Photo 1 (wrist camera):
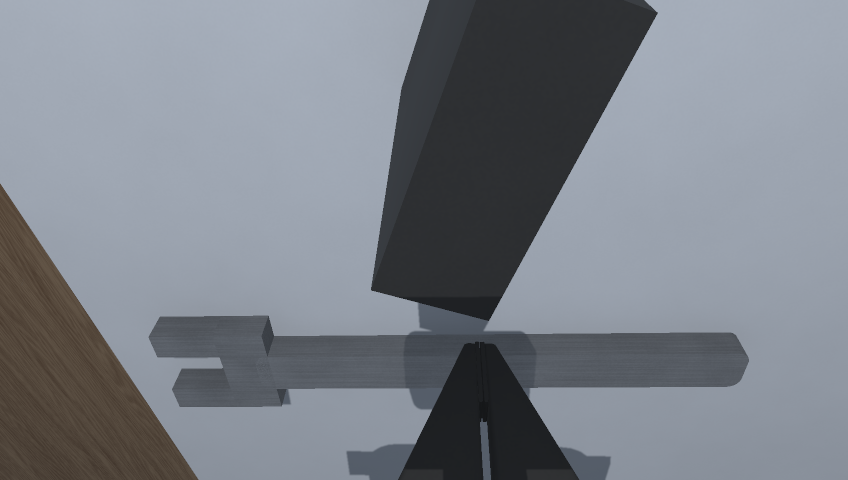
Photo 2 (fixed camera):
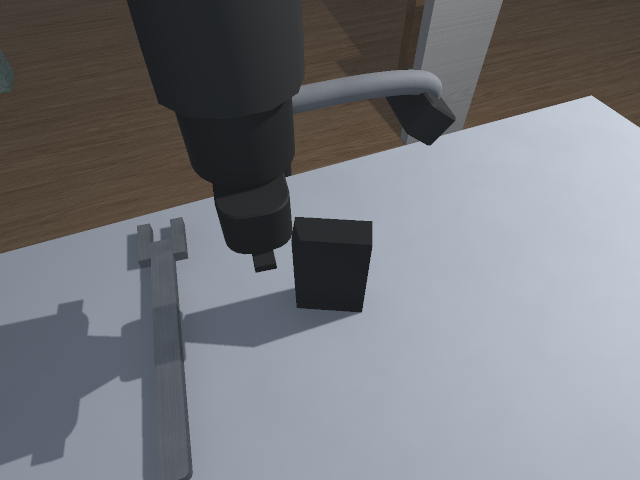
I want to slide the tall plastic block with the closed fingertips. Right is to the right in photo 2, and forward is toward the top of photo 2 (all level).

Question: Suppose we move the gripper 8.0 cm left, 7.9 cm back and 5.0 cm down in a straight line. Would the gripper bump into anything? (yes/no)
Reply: no
